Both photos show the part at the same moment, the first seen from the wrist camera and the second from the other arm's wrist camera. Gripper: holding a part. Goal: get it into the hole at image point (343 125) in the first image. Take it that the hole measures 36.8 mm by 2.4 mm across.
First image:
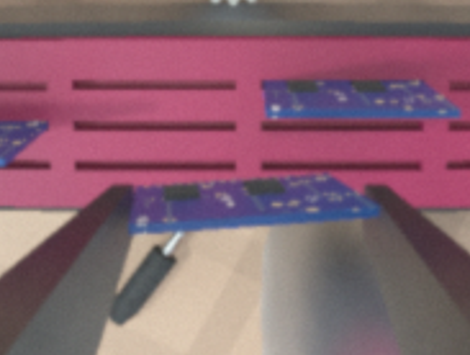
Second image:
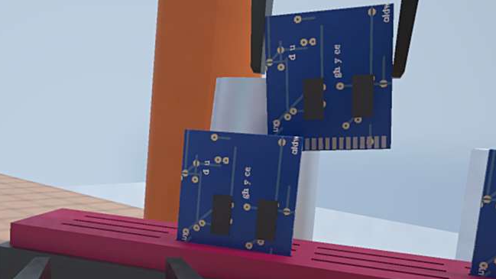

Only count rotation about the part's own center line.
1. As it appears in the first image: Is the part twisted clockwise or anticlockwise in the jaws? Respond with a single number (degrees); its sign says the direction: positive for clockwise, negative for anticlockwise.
-3
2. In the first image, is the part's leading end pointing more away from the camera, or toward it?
Away
